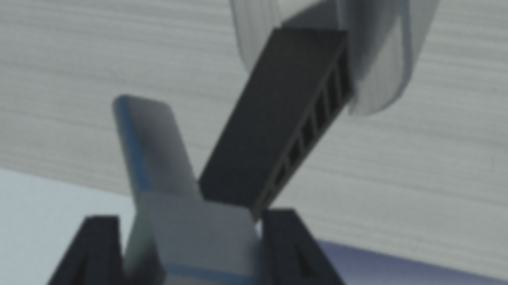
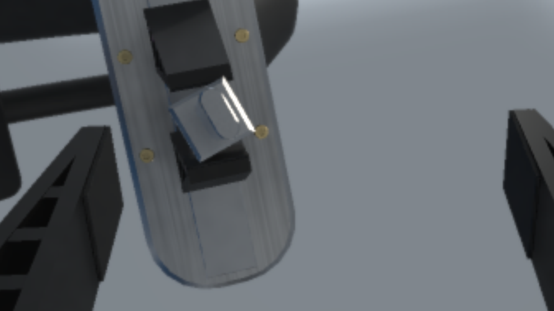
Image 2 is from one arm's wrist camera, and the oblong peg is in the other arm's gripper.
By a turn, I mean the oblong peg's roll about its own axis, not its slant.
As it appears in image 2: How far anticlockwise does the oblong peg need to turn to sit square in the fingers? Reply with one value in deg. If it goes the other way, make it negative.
-18
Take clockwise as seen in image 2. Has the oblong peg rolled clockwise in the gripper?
no
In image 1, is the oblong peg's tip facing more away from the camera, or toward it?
away
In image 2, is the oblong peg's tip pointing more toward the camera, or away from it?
toward
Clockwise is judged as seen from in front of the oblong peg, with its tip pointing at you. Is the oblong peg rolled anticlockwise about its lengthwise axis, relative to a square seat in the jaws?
yes
